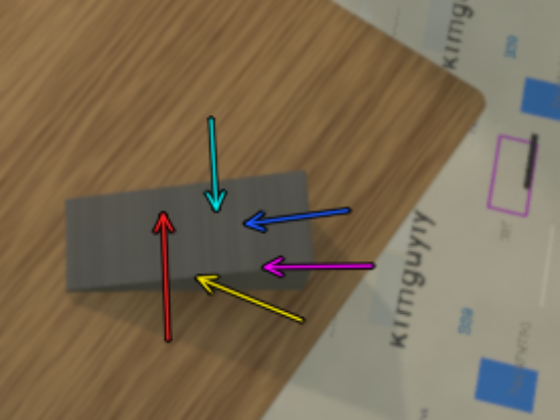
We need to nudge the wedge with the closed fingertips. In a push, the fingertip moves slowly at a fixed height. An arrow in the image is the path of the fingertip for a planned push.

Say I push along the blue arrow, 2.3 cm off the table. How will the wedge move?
It slides along with almost no turn.
